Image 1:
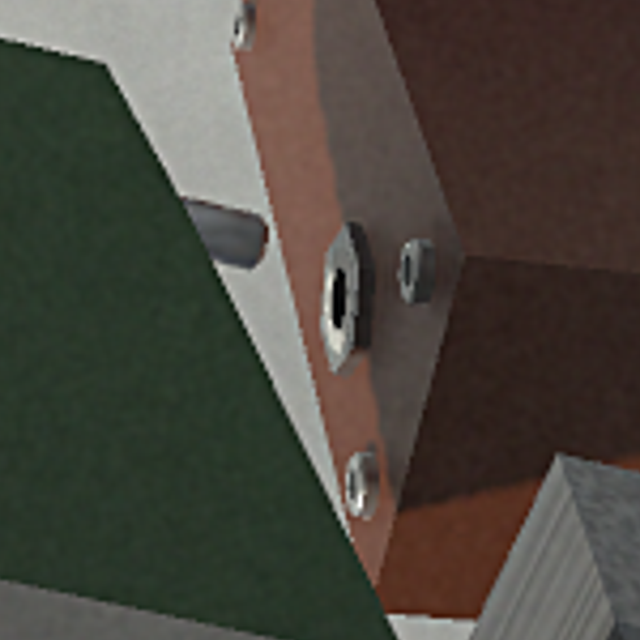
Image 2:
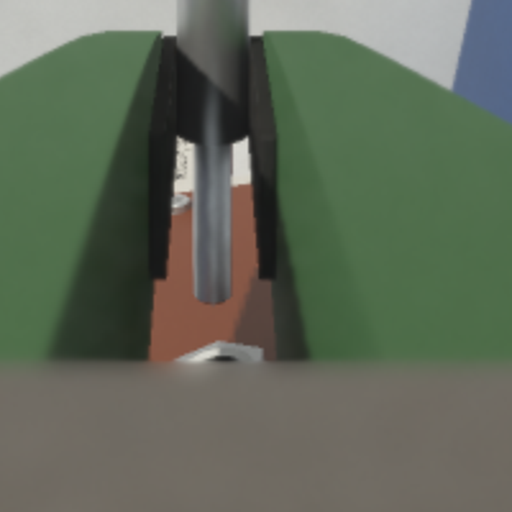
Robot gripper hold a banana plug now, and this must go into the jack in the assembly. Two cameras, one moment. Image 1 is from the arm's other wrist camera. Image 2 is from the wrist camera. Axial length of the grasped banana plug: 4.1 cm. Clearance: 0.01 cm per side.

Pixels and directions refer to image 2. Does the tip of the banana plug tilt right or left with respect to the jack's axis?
Left
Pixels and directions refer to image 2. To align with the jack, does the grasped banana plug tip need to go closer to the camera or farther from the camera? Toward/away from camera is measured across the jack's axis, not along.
Closer
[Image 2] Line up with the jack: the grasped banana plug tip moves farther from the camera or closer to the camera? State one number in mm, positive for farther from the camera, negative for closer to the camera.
-5.3
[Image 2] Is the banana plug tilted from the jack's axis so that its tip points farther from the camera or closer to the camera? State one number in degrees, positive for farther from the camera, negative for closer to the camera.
0
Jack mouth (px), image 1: (339, 298)
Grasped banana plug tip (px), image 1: (261, 244)
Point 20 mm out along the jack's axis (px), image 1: (53, 269)
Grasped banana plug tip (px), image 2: (212, 299)
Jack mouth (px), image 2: (218, 366)
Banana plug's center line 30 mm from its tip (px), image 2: (212, 19)
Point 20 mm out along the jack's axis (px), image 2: (190, 180)
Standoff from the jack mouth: 4.7 mm
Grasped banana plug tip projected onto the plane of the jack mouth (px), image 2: (219, 340)
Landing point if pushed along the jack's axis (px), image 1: (326, 250)
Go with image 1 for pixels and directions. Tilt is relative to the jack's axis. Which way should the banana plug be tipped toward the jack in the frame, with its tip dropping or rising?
rising
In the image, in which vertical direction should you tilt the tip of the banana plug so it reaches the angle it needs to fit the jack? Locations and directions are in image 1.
Up
